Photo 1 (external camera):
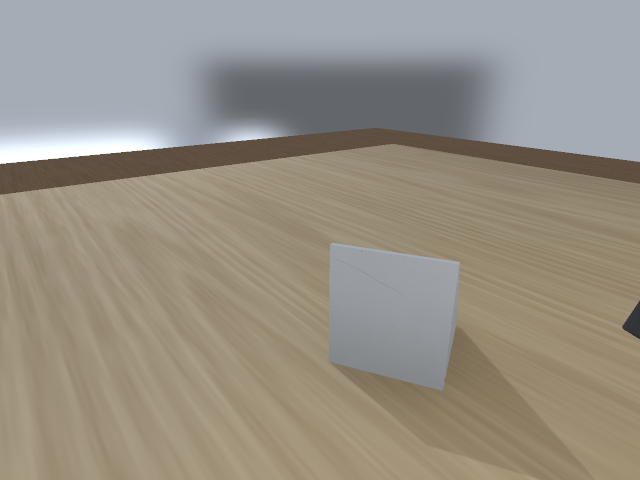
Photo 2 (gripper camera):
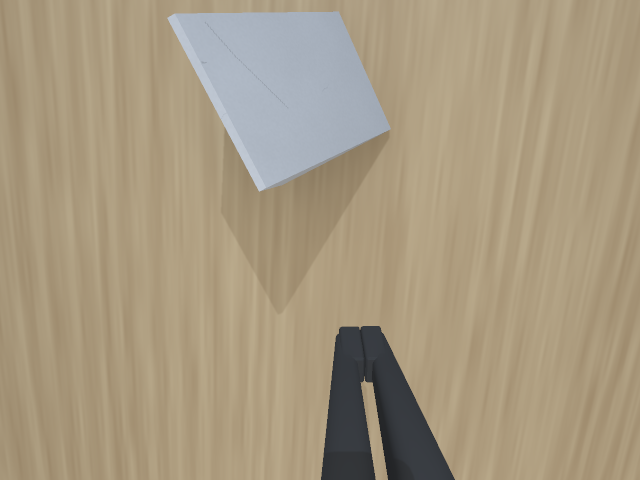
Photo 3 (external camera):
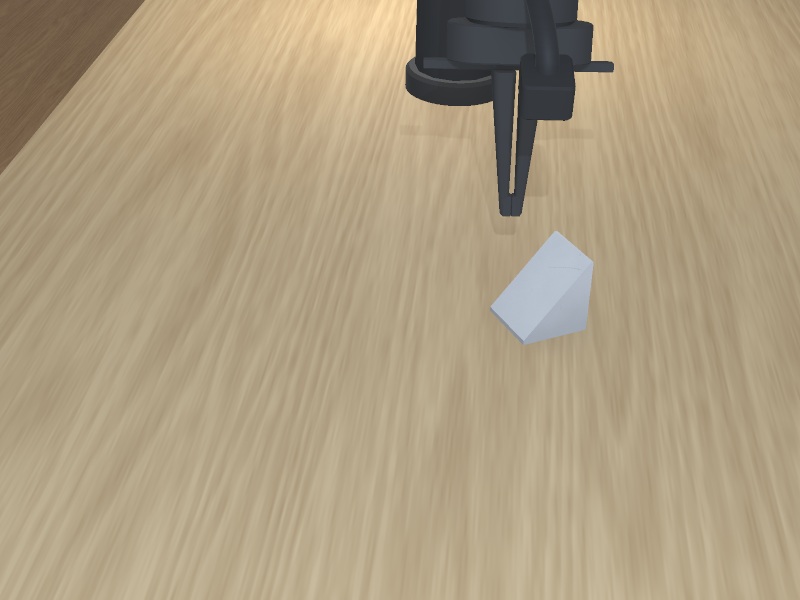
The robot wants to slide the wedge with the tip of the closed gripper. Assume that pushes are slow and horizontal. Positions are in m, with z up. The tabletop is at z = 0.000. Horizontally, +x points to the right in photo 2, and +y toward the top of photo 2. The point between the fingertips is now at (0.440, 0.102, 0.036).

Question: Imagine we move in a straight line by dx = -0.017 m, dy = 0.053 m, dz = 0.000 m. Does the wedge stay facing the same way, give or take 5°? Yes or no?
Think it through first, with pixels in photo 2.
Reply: The push goes from (359, 337) to (303, 158).
In photo 2, it goes mostly up.
The center of mass is at (288, 103). Projected to the push's height, it's at (281, 89).
The push's line passes through the center of mass.
Pushing up, through the center of mass, slides it with almost no turn.
Answer: Yes

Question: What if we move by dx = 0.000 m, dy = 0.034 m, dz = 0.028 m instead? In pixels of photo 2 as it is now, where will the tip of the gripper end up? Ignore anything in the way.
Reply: (377, 245)

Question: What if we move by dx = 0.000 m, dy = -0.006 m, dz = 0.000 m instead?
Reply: (359, 356)

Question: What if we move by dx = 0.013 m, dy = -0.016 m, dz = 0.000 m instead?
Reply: (398, 384)

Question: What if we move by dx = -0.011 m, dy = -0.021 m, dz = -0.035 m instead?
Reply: (324, 344)

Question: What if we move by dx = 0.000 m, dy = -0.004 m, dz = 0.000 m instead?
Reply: (359, 348)

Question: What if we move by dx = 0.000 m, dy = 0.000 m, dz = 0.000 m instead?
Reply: (361, 337)
